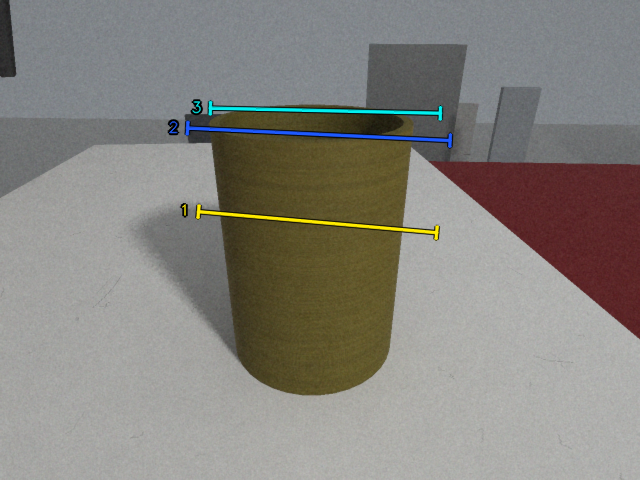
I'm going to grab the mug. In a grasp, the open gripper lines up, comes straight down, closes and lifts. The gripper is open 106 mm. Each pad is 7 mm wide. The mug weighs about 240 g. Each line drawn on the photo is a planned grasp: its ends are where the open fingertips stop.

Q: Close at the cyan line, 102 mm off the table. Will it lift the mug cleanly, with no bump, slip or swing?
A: No
